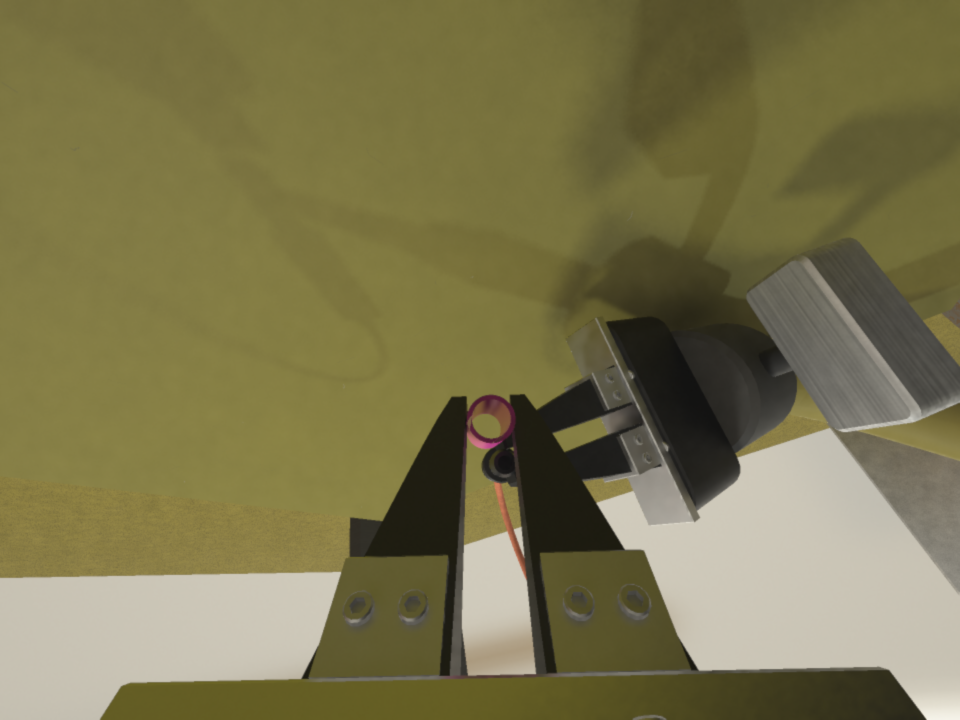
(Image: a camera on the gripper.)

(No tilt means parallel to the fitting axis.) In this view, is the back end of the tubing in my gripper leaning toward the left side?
No
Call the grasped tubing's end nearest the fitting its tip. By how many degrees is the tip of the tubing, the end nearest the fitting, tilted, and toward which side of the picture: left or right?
2° to the left
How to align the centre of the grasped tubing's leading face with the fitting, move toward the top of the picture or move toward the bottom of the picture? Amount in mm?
down, 10.3 mm
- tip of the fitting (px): (505, 462)
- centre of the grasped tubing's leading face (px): (485, 429)
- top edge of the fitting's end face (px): (504, 451)
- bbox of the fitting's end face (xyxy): [493, 451, 516, 474]
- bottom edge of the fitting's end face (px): (505, 474)
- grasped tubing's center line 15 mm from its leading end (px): (488, 423)
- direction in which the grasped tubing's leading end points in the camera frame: [-0.04, 0.28, 0.96]
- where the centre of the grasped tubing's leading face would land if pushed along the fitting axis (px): (485, 431)
